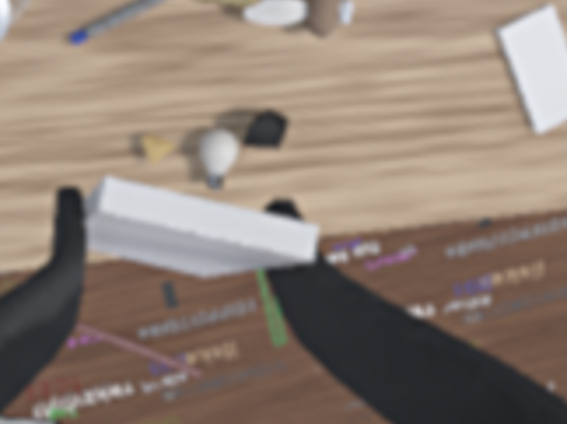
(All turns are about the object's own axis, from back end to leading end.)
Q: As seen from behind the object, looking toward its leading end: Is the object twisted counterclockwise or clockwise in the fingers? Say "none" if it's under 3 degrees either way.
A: clockwise
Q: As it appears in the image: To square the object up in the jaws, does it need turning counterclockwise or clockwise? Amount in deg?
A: 10 degrees counterclockwise
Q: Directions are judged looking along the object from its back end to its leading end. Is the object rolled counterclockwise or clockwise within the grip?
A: clockwise
